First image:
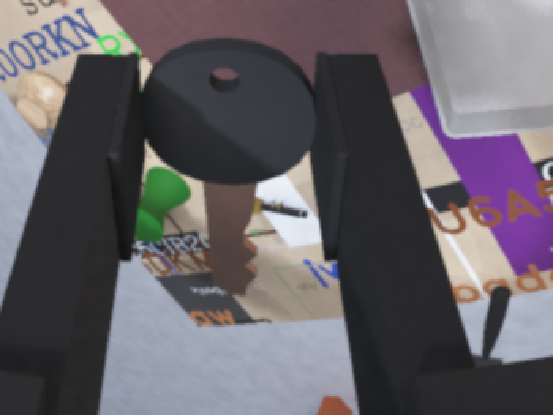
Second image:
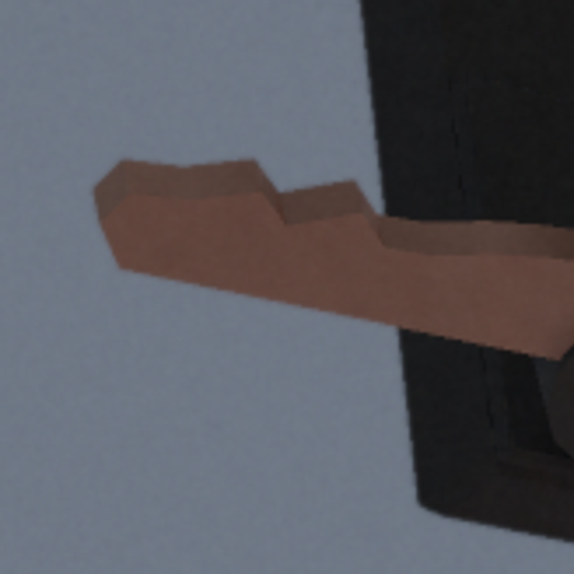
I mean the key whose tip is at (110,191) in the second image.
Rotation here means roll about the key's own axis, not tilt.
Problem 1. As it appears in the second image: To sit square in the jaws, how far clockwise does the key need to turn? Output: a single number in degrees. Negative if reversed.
5
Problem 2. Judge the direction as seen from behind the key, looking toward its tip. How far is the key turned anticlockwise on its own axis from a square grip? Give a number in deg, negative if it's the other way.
-5
